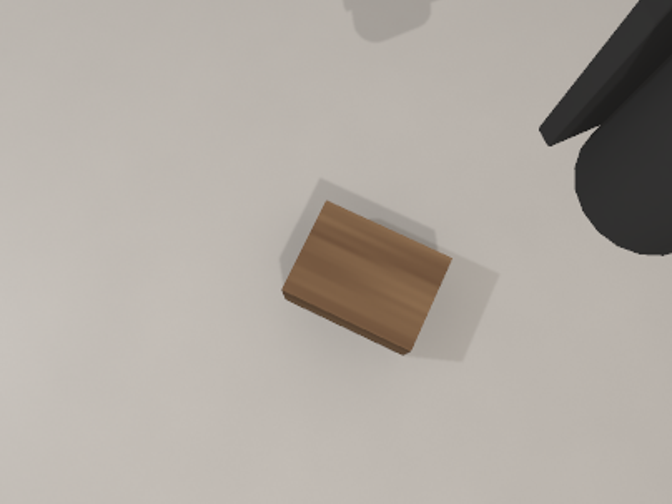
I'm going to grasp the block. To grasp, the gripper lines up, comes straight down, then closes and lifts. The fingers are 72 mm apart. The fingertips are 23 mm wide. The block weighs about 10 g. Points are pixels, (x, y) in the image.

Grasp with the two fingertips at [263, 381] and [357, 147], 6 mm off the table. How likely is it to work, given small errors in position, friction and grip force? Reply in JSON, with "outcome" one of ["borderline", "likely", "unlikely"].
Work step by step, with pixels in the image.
Way in: clear.
The fingers overlap it by 12 mm from their tips.
Width at the pads: 27 mm
Once gripped, the pads press on it head-on.
Weight: about 10 g
Center of mass: [365, 279], 13 mm horizontally from the middle of where it's gripped
The pads can hold that.
Answer: {"outcome": "likely"}
